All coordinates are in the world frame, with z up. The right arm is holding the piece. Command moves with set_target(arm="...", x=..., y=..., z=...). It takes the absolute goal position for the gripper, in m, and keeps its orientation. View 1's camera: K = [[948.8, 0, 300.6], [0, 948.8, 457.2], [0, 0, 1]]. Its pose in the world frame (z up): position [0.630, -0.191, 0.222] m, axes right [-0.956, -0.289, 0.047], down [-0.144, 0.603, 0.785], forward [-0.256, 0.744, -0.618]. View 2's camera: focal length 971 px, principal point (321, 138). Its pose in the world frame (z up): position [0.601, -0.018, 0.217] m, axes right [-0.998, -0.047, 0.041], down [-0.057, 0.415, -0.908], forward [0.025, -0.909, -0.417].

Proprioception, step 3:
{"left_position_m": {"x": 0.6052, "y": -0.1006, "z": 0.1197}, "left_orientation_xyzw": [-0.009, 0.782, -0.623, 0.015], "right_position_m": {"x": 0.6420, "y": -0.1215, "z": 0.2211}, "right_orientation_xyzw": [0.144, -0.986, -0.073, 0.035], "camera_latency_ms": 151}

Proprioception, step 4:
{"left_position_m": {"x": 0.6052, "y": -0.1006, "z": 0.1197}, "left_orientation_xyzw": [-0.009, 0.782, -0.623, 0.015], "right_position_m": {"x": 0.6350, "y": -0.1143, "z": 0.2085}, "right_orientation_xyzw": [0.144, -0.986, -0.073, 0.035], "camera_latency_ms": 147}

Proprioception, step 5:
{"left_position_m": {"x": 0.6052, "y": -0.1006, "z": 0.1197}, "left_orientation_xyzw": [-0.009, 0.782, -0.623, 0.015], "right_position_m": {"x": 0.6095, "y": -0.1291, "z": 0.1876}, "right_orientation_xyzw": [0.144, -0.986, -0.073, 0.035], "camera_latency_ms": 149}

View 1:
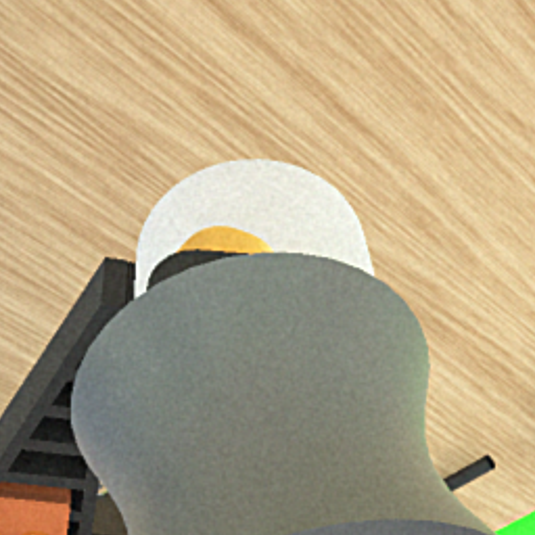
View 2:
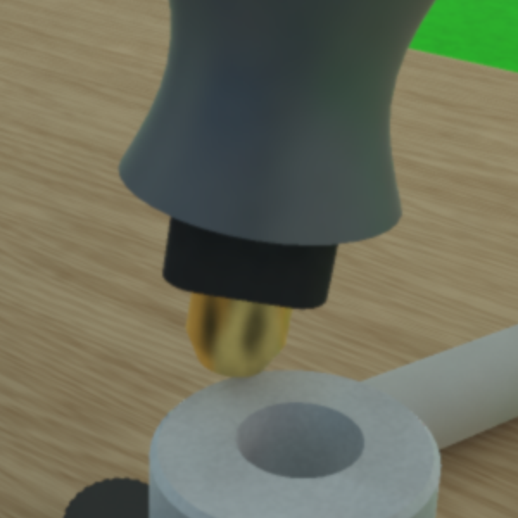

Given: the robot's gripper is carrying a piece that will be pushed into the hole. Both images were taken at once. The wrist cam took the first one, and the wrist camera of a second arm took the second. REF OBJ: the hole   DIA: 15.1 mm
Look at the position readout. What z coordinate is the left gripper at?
0.1197

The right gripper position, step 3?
{"x": 0.6420, "y": -0.1215, "z": 0.2211}

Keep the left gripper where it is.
set_target(arm="left", x=0.6052, y=-0.1006, z=0.1197)

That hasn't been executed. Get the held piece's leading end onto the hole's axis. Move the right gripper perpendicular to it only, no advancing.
set_target(arm="right", x=0.5996, y=-0.1148, z=0.1895)
